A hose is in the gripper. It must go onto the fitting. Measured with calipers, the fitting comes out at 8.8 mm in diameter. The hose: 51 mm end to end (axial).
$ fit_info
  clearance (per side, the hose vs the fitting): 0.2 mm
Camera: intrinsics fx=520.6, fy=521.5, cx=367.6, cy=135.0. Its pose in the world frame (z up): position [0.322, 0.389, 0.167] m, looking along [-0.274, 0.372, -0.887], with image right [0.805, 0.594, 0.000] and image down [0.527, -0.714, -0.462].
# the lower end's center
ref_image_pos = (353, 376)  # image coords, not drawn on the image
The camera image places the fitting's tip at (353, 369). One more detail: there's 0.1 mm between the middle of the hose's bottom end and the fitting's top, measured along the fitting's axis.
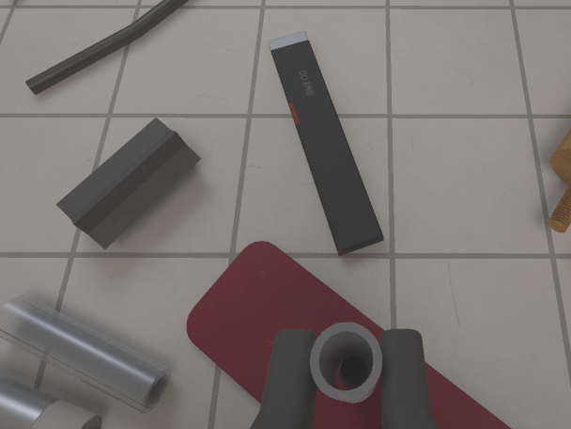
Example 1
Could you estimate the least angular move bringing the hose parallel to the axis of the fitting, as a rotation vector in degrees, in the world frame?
[0, 0, 0]

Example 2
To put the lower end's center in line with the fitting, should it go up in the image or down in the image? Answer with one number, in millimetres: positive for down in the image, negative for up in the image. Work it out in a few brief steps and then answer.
Lower end at (353, 376), fitting at (353, 369)
Gap along the axis ≈ 0.1 mm
Pushed straight on, it lands at (353, 376)
Its miss has a component of 6.3 px down in the image
Scale that way ≈ 4.27 px/mm
Offset = 6.3 / 4.27 = 1.5 mm
So: -1.5

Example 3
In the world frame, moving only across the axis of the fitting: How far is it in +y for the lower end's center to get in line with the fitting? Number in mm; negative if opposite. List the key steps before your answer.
Move right ≈ 0.1 mm, along [0.80, 0.59, 0.00]
Move down in the image ≈ -1.5 mm, along [0.59, -0.80, 0.00]
y: 0.1 × 0.59 + -1.5 × -0.8 = 1.3 mm
So: 1.3

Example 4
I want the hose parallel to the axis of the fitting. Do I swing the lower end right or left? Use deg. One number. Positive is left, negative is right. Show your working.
Lower end at (353, 376)
50 mm back along its center line: (346, 360)
If it were straight, that would be at (346, 360)
The difference has a component of 0.0 px left
At about 5.84 px/mm, that's 0.0 / 5.84 = 0.0 mm
Its upper end leans asin(0.0 / 50) = 0° that way
So: 0

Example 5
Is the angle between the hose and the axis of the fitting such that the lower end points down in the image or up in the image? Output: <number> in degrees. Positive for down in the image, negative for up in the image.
0

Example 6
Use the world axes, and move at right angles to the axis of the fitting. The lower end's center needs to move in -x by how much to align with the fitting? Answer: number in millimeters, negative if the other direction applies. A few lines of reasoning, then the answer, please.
Move right ≈ 0.1 mm, along [0.80, 0.59, 0.00]
Move down in the image ≈ -1.5 mm, along [0.59, -0.80, 0.00]
x: 0.1 × 0.8 + -1.5 × 0.59 = -0.8 mm
So: 0.8

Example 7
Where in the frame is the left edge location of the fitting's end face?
(340, 369)

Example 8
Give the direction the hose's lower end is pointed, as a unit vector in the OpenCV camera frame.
[0.00, 0.46, 0.89]

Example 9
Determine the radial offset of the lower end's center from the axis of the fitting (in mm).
1.5
